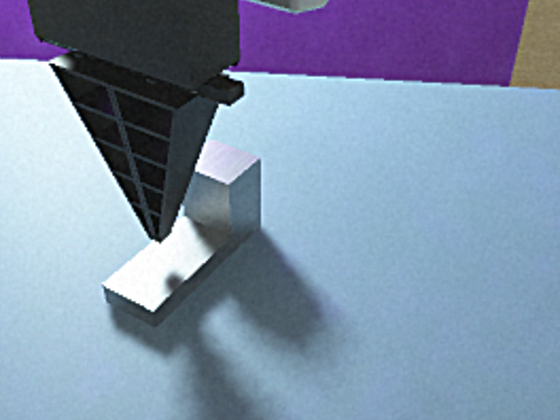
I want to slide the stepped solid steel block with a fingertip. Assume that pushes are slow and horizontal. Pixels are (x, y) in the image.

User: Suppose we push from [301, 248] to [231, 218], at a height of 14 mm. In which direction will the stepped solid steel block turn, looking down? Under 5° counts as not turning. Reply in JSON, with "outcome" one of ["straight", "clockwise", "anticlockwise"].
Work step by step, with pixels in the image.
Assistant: In the image, it goes mostly left.
The center of mass is at [204, 221].
The push's line passes above the center of mass.
Pushing left, above the center of mass, turns it counterclockwise.
Answer: {"outcome": "anticlockwise"}
